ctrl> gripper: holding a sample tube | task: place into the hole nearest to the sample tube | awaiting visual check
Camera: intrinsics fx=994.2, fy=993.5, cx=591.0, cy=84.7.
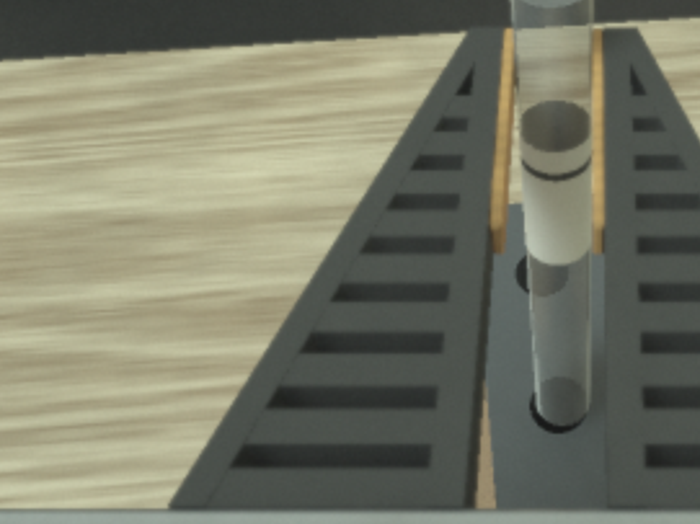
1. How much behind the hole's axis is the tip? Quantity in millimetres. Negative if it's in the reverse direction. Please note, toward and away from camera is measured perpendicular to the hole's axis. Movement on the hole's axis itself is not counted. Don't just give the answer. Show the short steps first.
Tip at (563, 403), hole at (559, 404)
Gap along the axis ≈ 1.6 mm
Pushed straight in, it lands at (563, 406)
Its miss has a component of 2.2 px toward the viewer
Scale that way ≈ 4.89 px/mm
Offset = 2.2 / 4.89 = 0.4 mm
Answer: -0.4

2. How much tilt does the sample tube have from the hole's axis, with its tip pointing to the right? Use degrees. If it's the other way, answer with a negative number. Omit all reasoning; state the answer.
-1

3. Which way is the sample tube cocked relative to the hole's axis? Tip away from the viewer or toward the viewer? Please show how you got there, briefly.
Tip at (563, 403)
50 mm back along its center line: (558, 243)
If it were straight, that would be at (556, 271)
The difference has a component of 29.5 px away from the viewer
At about 5.43 px/mm, that's 29.5 / 5.43 = 5.4 mm
Its rear end leans asin(5.4 / 50) = 6° that way, so its tip points toward the viewer
Answer: toward

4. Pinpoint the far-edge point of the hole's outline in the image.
(557, 376)

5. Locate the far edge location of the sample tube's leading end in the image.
(561, 381)

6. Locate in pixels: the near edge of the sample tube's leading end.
(564, 425)

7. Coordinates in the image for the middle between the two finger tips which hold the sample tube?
(554, 43)

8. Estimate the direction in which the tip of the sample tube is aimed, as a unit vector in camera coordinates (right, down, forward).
[-0.01, 0.73, 0.68]

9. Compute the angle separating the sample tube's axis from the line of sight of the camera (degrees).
30
